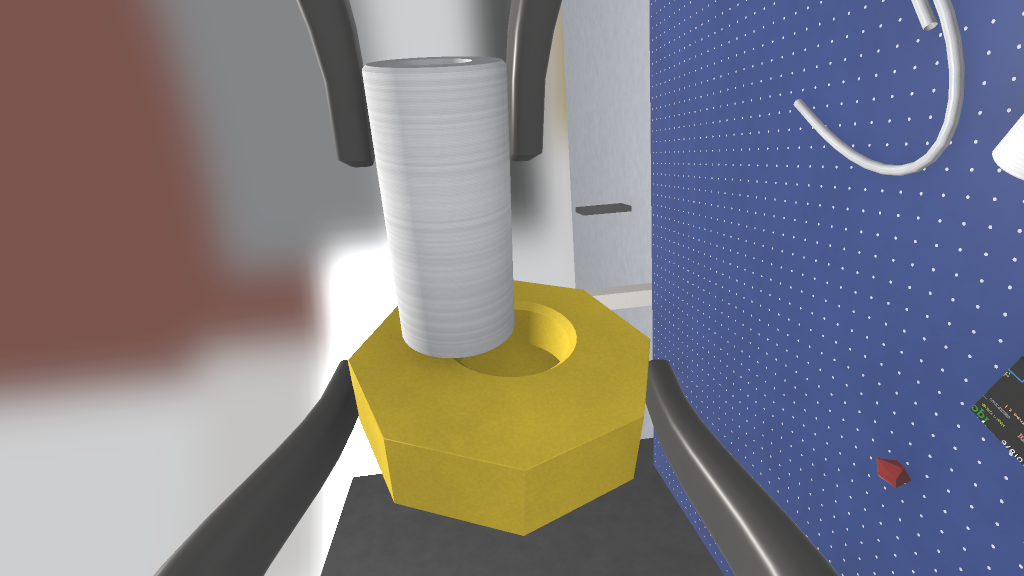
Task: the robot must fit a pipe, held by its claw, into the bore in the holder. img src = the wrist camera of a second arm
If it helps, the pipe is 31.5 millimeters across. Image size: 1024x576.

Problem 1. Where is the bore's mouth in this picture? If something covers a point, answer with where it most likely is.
(510, 334)
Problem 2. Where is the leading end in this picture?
(458, 325)
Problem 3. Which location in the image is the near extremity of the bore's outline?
(514, 371)
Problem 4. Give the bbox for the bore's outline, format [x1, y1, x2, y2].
[451, 303, 569, 371]
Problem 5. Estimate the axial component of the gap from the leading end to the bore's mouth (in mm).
2.3
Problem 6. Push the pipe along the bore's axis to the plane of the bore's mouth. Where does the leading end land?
(459, 331)
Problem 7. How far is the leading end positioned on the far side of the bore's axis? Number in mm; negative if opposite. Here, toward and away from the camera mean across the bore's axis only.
2.2
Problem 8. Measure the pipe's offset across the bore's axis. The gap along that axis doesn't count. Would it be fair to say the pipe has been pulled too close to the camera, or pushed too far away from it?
pushed
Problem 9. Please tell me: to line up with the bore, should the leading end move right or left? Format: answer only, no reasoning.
Right
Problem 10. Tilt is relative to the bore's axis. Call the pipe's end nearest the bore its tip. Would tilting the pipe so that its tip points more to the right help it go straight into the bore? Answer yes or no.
no
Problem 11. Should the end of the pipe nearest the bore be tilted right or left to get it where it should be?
left
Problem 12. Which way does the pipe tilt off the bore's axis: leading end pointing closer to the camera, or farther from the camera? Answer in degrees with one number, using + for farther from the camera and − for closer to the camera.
-2
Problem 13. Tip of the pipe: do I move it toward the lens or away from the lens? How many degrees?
Away from the lens, 2°
